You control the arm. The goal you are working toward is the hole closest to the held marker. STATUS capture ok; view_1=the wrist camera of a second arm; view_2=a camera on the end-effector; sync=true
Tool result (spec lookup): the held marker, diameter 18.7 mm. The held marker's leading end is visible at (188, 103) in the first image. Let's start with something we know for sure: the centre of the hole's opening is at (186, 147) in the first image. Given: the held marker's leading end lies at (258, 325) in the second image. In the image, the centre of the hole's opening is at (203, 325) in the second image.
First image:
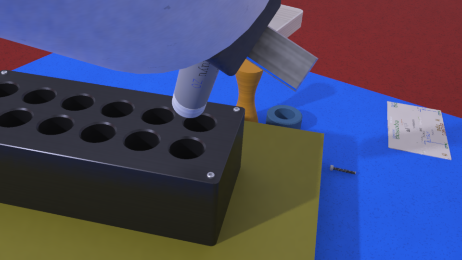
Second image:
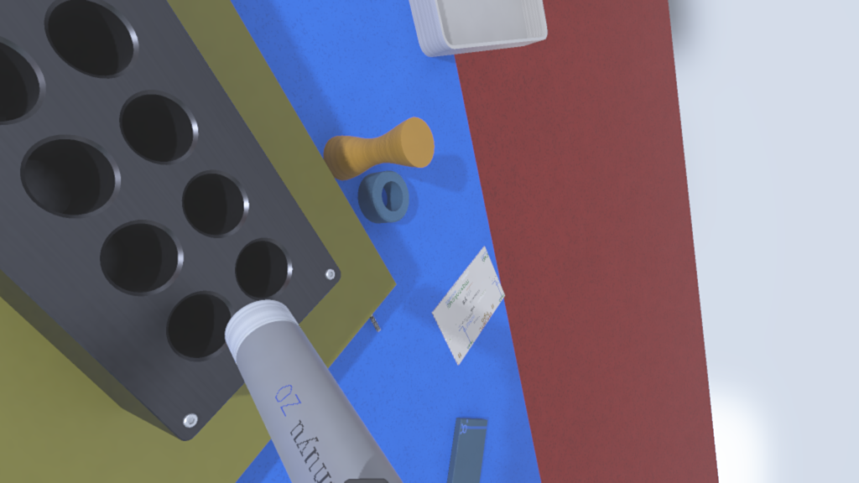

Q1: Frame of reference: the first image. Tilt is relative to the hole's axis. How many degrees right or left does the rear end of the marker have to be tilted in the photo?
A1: 9° left.
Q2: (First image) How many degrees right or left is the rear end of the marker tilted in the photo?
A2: 9° right.
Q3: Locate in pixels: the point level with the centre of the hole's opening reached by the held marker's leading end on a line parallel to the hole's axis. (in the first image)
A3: (188, 143)
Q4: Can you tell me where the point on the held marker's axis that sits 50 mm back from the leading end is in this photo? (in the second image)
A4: (333, 458)
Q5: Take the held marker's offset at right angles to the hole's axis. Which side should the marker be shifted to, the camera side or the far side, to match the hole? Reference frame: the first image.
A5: The camera side, 3.4 mm.
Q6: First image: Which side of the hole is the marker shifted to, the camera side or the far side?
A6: The far side, 3.4 mm.
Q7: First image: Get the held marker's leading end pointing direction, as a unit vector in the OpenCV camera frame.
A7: [-0.23, 0.43, 0.87]
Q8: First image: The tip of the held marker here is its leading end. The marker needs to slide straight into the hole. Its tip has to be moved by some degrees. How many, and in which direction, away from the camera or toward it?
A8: 29 degrees, toward the camera.
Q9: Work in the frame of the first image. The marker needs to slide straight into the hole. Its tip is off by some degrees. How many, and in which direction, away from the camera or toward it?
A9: 29 degrees, away from the camera.
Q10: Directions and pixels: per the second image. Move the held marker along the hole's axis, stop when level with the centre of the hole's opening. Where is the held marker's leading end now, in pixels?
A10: (211, 318)
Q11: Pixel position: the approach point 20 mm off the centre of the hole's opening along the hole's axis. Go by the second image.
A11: (235, 331)
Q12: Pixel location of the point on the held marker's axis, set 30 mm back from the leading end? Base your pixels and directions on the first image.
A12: (197, 75)
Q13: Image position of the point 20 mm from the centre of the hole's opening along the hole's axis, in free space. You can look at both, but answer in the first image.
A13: (186, 118)
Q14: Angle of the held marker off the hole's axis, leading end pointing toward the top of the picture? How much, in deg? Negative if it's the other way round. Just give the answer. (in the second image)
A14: 30
